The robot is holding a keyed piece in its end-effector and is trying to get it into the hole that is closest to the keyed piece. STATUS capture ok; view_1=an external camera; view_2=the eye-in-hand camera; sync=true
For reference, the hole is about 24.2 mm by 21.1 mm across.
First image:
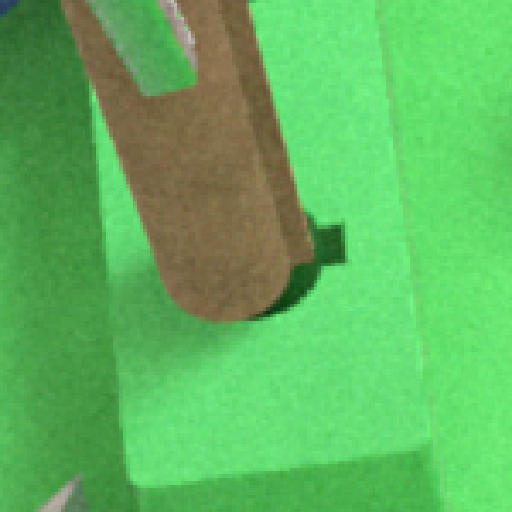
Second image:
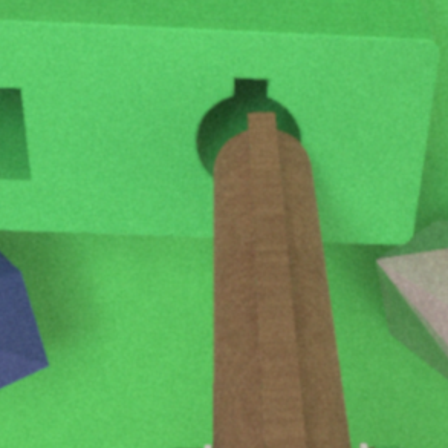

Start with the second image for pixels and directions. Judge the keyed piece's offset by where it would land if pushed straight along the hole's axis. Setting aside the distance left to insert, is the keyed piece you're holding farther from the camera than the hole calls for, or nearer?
Farther
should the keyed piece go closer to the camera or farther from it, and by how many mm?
closer to the camera, 4 mm
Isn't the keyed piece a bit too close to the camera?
No
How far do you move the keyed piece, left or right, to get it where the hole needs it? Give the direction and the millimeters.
3 mm left
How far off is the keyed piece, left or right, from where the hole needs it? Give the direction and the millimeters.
3 mm right
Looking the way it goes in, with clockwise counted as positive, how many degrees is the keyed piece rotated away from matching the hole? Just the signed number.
-4
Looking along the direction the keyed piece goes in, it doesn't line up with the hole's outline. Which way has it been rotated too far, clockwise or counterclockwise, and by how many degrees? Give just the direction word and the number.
counterclockwise 4
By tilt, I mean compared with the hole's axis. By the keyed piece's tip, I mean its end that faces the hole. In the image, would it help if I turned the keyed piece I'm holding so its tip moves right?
Yes
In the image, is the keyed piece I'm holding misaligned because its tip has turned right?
No
